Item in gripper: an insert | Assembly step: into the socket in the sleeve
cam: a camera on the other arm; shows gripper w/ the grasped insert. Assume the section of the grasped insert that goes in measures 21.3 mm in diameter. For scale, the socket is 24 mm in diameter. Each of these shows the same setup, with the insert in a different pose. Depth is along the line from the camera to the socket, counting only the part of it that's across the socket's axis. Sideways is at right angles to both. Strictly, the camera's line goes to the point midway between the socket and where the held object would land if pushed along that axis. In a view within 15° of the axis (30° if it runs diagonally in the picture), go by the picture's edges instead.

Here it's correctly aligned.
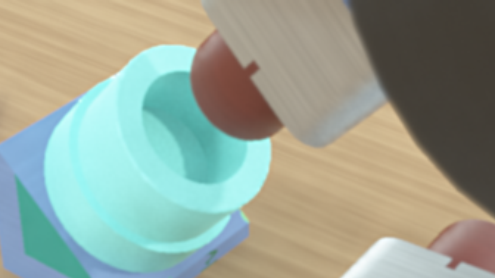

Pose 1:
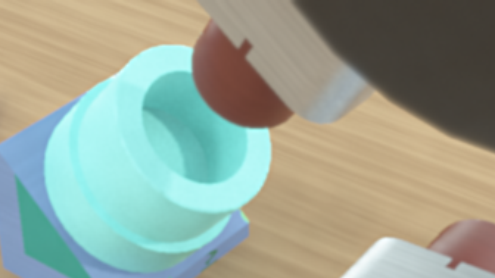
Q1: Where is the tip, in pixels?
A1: (244, 79)

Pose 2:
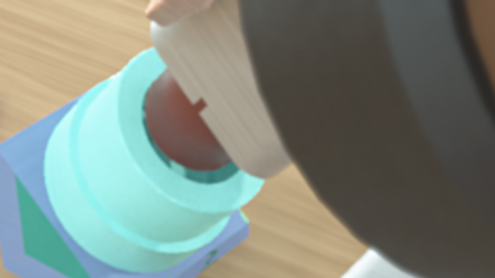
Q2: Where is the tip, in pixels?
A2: (190, 123)

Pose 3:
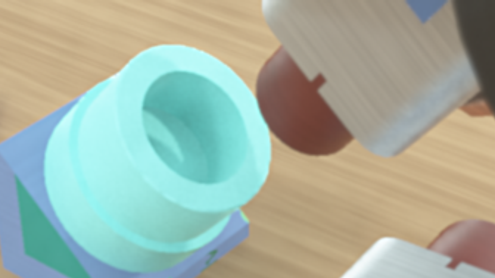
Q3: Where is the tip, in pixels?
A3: (303, 106)

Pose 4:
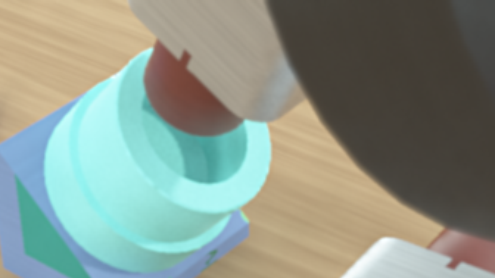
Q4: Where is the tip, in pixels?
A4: (196, 92)

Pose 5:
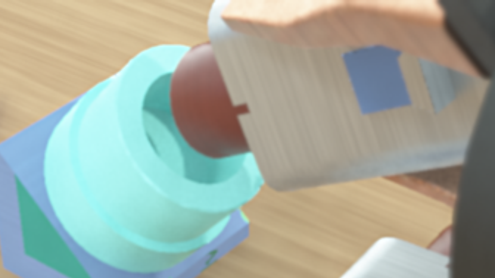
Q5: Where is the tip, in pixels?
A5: (208, 102)

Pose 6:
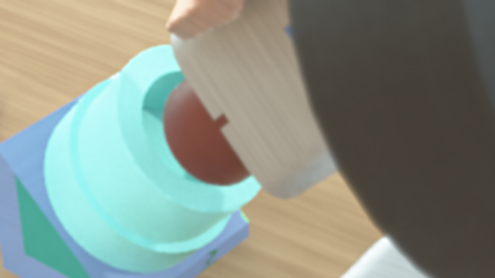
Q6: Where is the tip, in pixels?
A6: (210, 134)

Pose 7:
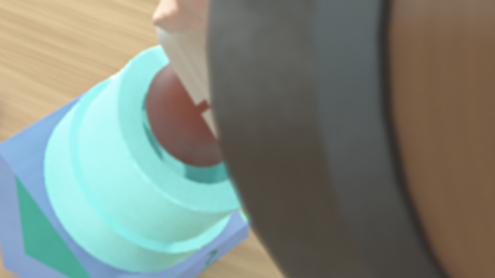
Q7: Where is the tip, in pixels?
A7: (190, 116)
